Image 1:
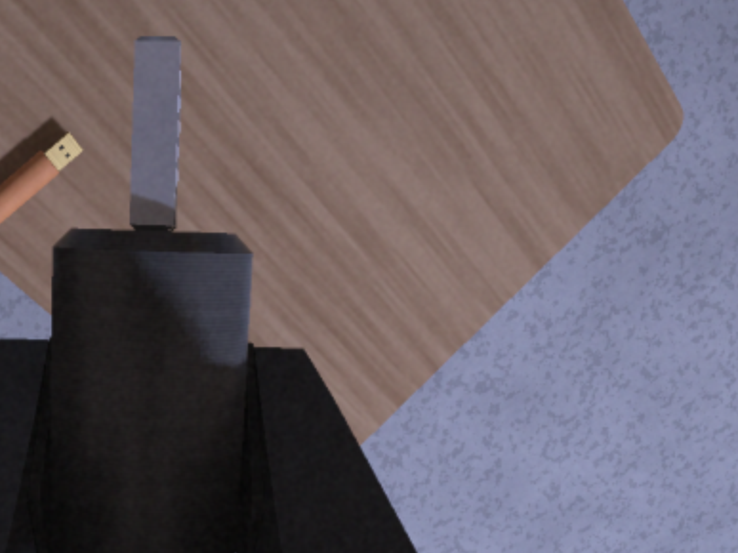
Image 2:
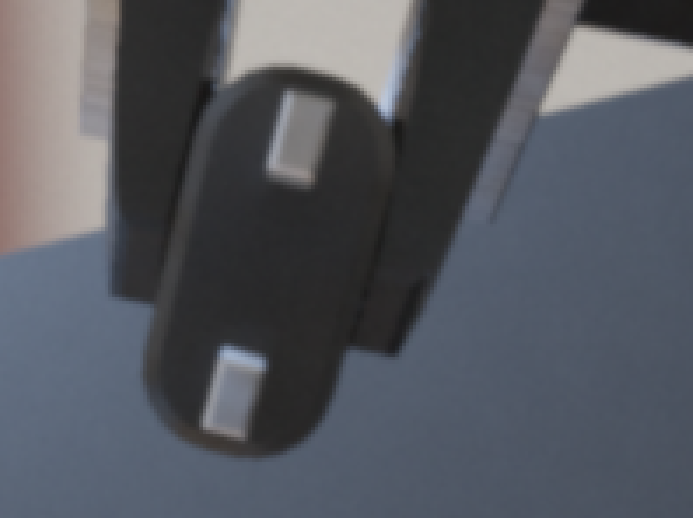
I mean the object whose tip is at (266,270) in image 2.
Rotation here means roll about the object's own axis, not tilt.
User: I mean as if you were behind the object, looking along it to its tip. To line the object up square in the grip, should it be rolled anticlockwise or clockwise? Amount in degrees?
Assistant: 2 degrees clockwise

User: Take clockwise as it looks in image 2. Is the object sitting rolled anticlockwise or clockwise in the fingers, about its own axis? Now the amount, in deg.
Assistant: 2 degrees clockwise
